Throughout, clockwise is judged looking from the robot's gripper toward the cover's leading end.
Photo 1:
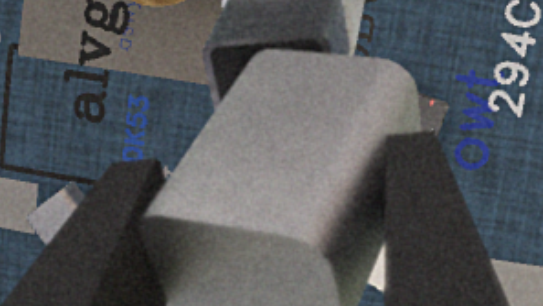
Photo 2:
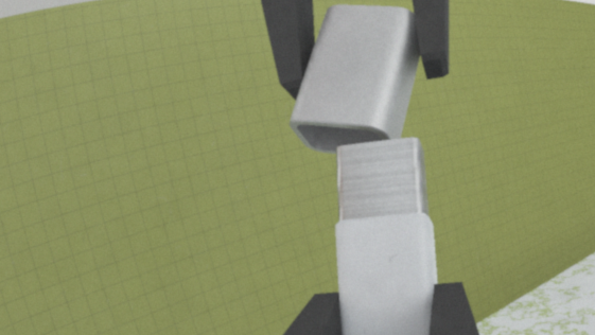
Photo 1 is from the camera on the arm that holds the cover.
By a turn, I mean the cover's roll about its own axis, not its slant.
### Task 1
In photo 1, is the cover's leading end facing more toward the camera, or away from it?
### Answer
away
